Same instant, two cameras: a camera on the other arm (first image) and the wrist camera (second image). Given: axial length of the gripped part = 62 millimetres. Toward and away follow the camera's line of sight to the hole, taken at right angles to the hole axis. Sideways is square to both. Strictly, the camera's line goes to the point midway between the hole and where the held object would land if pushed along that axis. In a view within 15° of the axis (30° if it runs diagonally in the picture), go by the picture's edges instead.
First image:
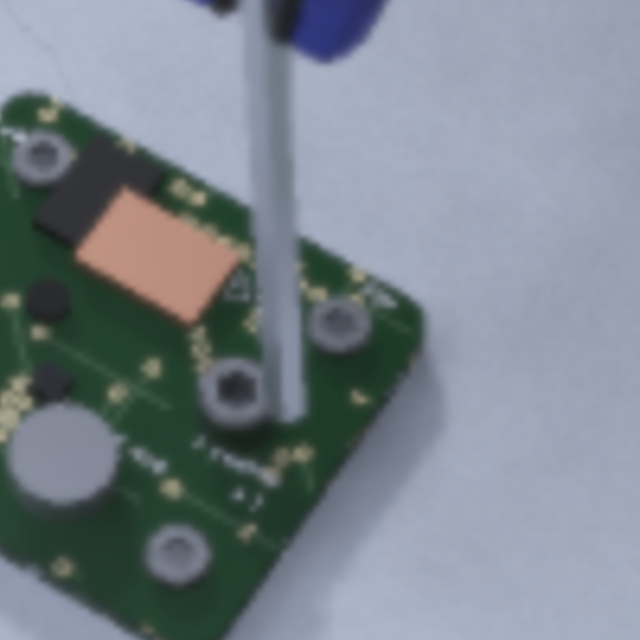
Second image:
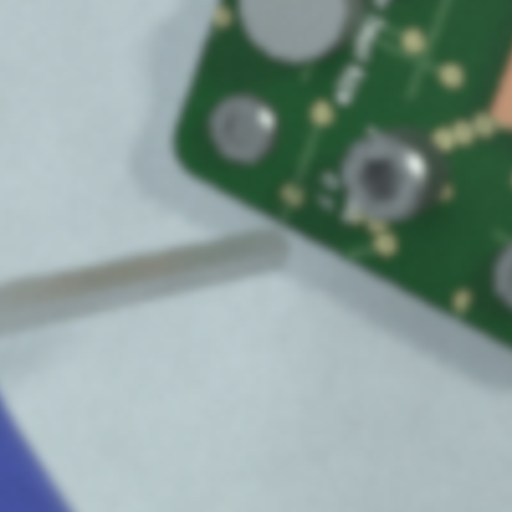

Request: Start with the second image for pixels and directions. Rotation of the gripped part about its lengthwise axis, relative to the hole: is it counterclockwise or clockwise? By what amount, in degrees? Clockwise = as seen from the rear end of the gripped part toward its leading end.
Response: Hard to tell from this view: somewhere between 11 deg clockwise and 17 deg counterclockwise. I'd look again from closer, or from another side.
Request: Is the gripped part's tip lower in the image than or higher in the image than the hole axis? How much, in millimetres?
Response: Lower, 2 mm
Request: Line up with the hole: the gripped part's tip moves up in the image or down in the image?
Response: Up
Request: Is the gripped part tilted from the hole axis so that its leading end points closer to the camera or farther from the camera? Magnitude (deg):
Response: Farther, 4 deg
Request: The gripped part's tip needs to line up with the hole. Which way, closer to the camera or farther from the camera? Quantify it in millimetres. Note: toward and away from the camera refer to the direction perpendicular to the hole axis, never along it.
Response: Closer, 5 mm
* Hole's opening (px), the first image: x=236, y=389
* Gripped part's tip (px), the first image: x=284, y=405
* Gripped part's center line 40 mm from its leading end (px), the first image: x=267, y=66
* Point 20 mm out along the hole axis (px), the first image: x=251, y=250
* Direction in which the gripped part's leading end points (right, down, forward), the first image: [0.08, 0.45, 0.89]
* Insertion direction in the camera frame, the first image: [-0.01, 0.40, 0.92]
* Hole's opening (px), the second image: x=380, y=179
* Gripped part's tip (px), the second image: x=271, y=248
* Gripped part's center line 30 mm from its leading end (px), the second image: x=25, y=302
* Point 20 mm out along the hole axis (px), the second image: x=235, y=233
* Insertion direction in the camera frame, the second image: [0.63, -0.07, 0.78]
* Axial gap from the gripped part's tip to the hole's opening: 7 mm
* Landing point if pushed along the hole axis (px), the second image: x=320, y=229
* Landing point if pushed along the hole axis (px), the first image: x=278, y=451
